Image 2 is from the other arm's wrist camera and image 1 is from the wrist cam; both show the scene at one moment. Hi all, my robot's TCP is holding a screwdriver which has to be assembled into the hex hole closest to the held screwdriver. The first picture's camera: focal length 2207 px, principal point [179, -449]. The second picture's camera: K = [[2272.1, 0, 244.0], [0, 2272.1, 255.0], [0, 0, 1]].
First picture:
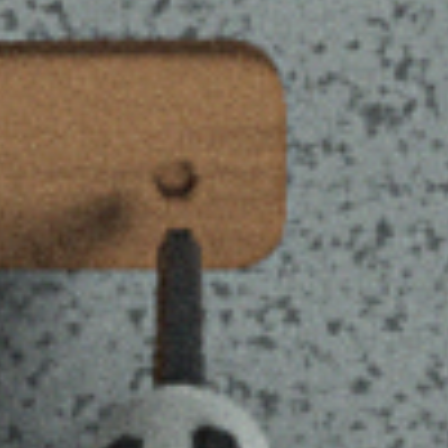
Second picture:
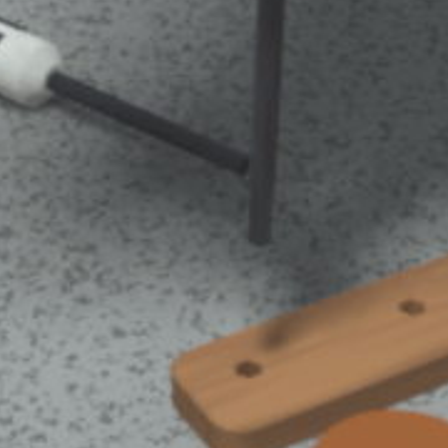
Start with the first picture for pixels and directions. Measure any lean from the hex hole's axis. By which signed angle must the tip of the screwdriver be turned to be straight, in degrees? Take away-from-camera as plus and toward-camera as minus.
-2°

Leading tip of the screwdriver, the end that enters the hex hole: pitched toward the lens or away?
Away

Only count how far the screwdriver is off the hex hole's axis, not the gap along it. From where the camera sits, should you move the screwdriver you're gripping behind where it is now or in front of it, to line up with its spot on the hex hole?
Behind

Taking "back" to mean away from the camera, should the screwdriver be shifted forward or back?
back

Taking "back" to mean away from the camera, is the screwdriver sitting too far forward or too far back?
too far forward
